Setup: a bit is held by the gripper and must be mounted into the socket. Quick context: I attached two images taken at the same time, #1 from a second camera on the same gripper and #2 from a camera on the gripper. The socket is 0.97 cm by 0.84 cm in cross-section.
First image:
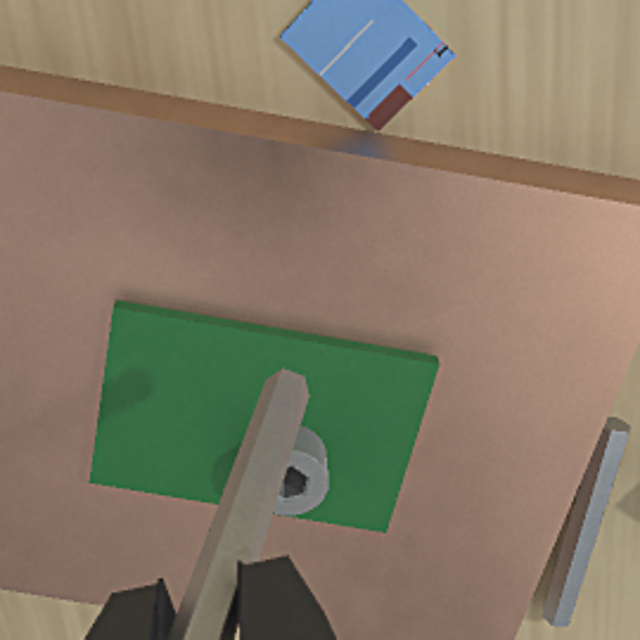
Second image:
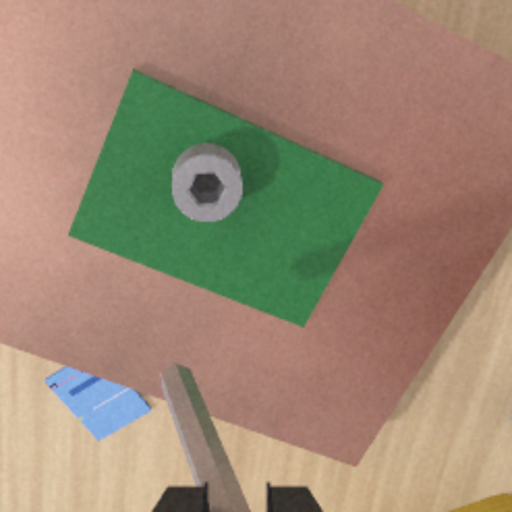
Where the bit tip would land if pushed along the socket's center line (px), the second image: [177, 327]
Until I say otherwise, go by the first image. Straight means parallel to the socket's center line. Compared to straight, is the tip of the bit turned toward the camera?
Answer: Yes
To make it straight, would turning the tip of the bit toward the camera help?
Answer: No
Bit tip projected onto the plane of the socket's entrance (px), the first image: [286, 322]
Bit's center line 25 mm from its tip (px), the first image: [260, 466]
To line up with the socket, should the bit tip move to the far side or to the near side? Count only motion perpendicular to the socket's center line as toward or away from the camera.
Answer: Far side
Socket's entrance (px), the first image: [288, 484]
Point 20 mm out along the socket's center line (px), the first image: [289, 539]
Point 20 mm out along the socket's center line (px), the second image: [209, 214]
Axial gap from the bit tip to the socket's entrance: 26.8 mm
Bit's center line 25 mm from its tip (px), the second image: [196, 431]
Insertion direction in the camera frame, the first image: [0.05, -0.45, 0.89]
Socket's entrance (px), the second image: [207, 189]
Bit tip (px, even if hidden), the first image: [288, 386]
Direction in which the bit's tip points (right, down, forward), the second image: [-0.27, -0.41, 0.87]
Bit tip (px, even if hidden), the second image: [175, 376]
